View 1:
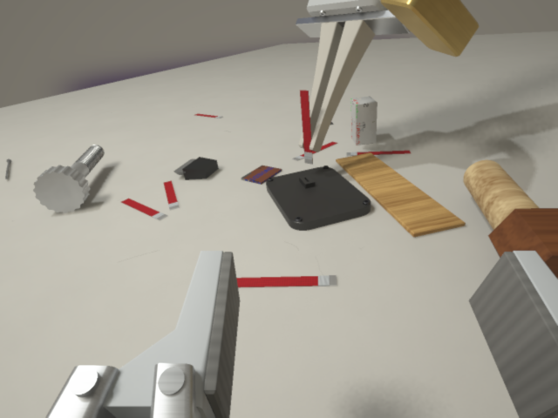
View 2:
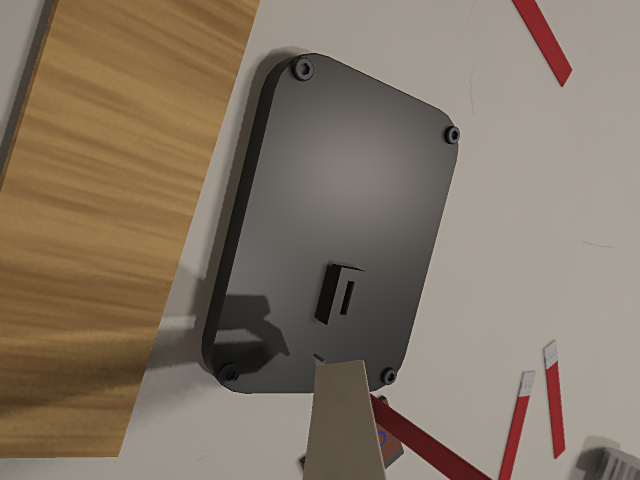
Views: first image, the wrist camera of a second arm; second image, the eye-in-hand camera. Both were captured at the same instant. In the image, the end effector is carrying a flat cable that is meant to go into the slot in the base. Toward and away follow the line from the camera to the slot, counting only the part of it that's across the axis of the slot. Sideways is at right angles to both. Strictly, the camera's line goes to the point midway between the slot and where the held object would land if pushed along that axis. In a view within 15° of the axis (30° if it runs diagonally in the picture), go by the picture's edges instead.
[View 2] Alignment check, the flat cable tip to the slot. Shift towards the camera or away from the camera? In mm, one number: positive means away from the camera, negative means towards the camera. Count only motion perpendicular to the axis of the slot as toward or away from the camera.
2.3
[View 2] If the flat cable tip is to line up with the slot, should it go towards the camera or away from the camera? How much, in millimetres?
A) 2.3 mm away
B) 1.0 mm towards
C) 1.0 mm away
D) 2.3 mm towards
A
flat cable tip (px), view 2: (318, 367)
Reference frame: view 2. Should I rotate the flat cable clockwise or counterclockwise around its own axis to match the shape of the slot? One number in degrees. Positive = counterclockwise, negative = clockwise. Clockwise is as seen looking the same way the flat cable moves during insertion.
-36
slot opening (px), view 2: (347, 298)
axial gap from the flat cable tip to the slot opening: 6.3 mm
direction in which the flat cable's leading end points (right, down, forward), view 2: [-0.54, -0.18, 0.82]
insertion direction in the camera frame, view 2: [-0.54, -0.18, 0.82]
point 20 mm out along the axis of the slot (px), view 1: (305, 156)
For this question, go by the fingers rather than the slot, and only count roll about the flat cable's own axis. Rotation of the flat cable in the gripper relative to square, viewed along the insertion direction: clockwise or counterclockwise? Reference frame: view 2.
Counterclockwise
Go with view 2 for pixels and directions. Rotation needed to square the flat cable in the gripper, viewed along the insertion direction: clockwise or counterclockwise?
Clockwise
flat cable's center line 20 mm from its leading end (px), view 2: (371, 406)
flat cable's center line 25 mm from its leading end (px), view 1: (307, 134)
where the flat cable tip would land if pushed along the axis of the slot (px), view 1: (309, 170)
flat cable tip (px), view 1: (308, 163)
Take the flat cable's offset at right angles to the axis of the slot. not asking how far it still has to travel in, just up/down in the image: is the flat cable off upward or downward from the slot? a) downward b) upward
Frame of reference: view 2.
a
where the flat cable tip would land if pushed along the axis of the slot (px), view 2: (304, 357)
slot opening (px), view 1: (306, 179)
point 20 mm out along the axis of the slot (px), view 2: (400, 323)
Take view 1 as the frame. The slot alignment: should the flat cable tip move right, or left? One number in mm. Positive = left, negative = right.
2.6
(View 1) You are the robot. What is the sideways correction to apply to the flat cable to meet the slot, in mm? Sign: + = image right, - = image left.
-2.6 mm
